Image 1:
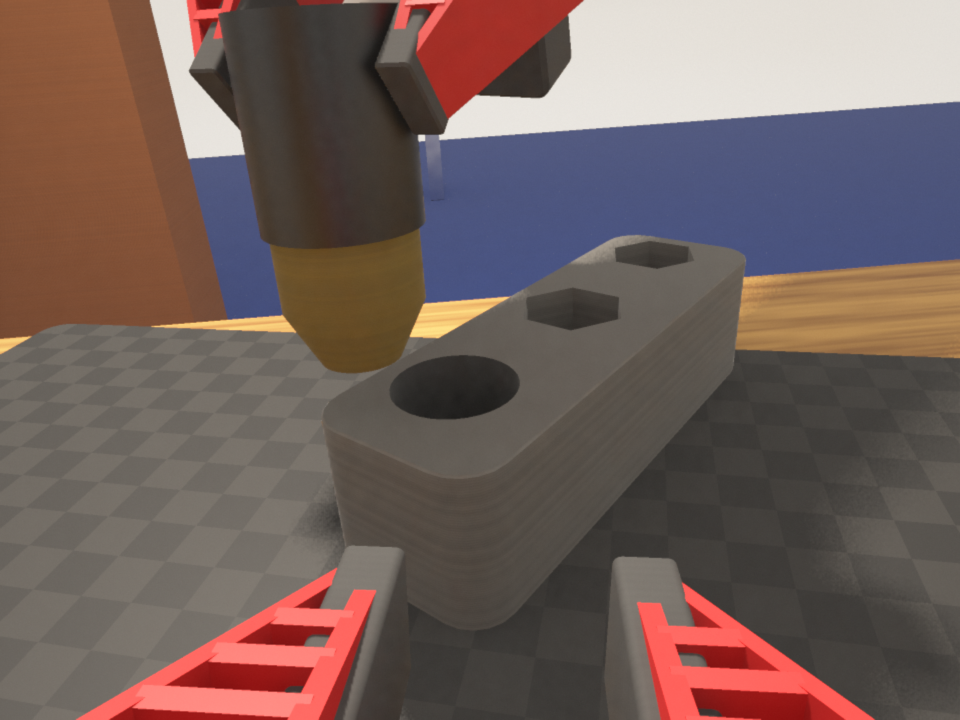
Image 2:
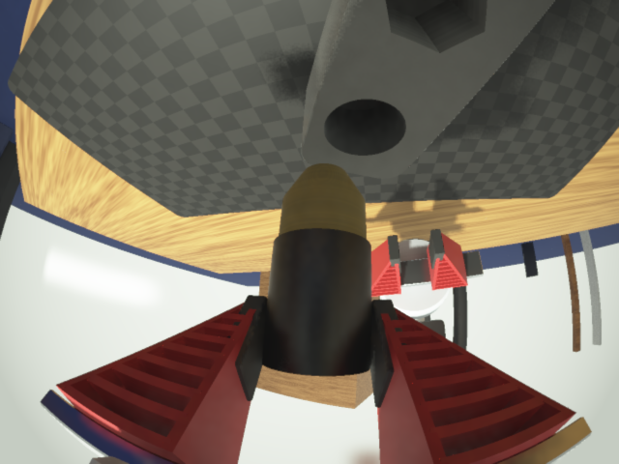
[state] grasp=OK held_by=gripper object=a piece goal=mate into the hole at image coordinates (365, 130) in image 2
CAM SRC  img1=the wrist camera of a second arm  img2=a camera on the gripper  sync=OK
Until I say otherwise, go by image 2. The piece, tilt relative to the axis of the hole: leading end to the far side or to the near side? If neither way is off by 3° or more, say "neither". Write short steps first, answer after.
If it were straight, the piece would be seen about 57° from end-on
It's seen about 55° from end-on
Its back end leans 57 - 55 = 2° to the near side, so its leading end points to the far side
=> neither

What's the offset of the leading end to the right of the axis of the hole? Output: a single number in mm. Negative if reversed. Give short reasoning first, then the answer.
Leading end at (325, 177), hole at (365, 130)
Gap along the axis ≈ 13.0 mm
Pushed straight in, it lands at (325, 152)
Its miss has a component of 40.8 px left
Scale that way ≈ 2.45 px/mm
Offset = 40.8 / 2.45 = 16.7 mm
=> -16.7

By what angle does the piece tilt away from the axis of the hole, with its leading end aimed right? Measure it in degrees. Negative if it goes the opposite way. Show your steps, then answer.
Leading end at (325, 177)
50 mm back along its center line: (319, 304)
If it were straight, that would be at (321, 305)
The difference has a component of 1.3 px left
At about 2.98 px/mm, that's 1.3 / 2.98 = 0.4 mm
Its back end leans asin(0.4 / 50) = 0° that way
=> 0

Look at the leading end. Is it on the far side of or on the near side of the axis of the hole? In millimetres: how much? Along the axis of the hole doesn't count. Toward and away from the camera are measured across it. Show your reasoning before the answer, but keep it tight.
Image 2: leading end at (325, 177), hole at (365, 130)
Image 1: leading end at (362, 355), hole at (454, 384)
Let g be the gap along the axis, d the offset away from image 2's camera, and s the offset to the right in image 2
s ≈ -16.7 mm
In image 2 it looks 17.1 mm out along the axis: 0.72 g + 0.68 d + 0.08 s = 17.1
In image 1 it looks 8.5 mm out along the axis: 0.87 g - 0.45 d - 0.18 s = 8.5
Solving: g = 13.1 mm, d = 13.2 mm
=> far side, 13.2 mm
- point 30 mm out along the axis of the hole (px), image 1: (444, 269)
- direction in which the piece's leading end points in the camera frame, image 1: [0.06, 0.91, 0.42]
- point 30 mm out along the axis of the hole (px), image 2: (371, 198)
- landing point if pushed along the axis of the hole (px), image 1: (369, 404)

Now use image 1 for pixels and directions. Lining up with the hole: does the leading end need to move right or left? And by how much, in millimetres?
right, 20.8 mm

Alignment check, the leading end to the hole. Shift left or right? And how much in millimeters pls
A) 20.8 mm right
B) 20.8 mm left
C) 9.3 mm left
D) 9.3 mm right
A
